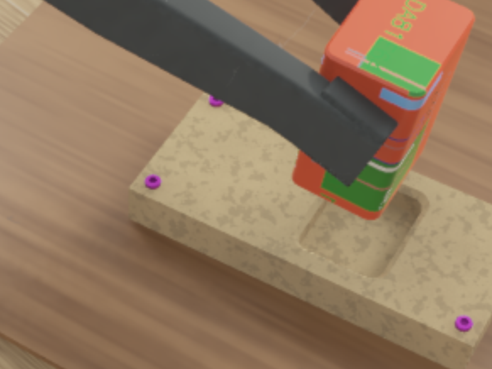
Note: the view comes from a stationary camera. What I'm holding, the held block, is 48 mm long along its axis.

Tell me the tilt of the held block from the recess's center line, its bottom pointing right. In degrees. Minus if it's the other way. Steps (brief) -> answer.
Bottom at (357, 162)
30 mm back along its center line: (383, 84)
If it were straight, that would be at (376, 81)
The difference has a component of 8.2 px right
At about 3.99 px/mm, that's 8.2 / 3.99 = 2.1 mm
Its tail end leans asin(2.1 / 30) = 4° that way, so its bottom points left
Answer: -4
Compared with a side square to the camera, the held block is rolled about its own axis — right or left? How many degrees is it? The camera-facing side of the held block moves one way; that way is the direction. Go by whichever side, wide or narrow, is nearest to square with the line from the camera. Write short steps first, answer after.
Across its bottom, its midline runs from (317, 143) to (399, 182)
Square to the camera, that would run from (313, 149) to (402, 176)
So it's rolled about 12° left
Answer: 12 degrees left
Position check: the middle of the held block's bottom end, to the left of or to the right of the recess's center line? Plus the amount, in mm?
4.8 mm left
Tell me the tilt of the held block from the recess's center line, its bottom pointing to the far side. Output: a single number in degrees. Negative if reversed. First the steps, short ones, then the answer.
If it were straight, the held block would be seen about 43° from end-on
It's seen about 42° from end-on
Its tail end leans 43 - 42 = 1° to the near side, so its bottom points to the far side
Answer: +1
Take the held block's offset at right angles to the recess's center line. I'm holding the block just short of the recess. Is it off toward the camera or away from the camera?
It's off toward the camera.
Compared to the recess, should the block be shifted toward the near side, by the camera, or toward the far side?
Toward the far side, 12.8 mm.
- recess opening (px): (361, 219)
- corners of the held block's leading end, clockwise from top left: (343, 105), (424, 144), (373, 223), (290, 181)
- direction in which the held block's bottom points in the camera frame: [-0.05, 0.48, 0.87]
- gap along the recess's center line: 37.6 mm
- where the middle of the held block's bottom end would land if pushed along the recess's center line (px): (338, 248)
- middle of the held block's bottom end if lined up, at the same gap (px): (382, 132)
